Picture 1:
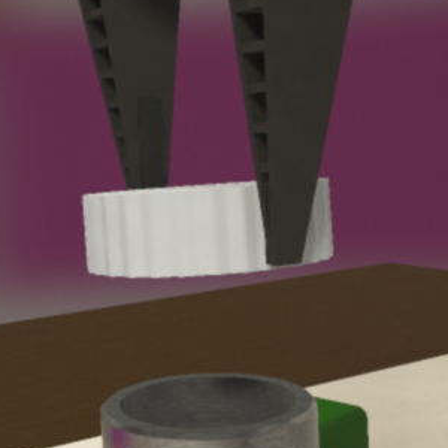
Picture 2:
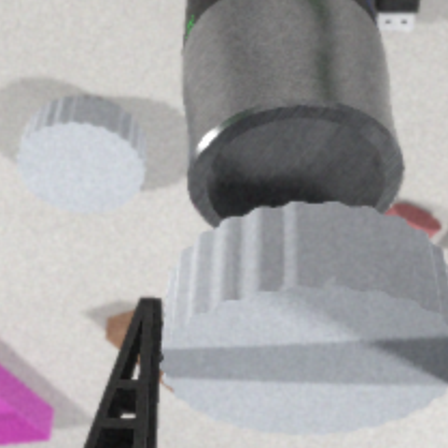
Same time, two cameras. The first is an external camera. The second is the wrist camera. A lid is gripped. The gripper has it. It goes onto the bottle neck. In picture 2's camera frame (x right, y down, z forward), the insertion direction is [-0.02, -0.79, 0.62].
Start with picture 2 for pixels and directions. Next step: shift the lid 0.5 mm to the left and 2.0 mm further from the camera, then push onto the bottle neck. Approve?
Not yet. Tilt the lid's rear end 2.9° to the right, pivoting on its leading end. Then make that move, and slide it straight on.
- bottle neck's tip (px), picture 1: (207, 400)
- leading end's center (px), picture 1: (209, 261)
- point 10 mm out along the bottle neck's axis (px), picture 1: (205, 358)
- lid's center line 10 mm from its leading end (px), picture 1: (206, 218)
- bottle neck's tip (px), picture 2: (296, 186)
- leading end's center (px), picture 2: (310, 297)
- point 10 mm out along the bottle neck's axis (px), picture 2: (300, 219)
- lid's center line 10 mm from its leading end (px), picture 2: (311, 340)
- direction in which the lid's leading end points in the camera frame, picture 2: [0.03, -0.78, 0.62]
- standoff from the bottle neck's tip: 32.5 mm
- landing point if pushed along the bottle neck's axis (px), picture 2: (298, 180)
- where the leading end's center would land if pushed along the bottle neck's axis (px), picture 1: (215, 398)
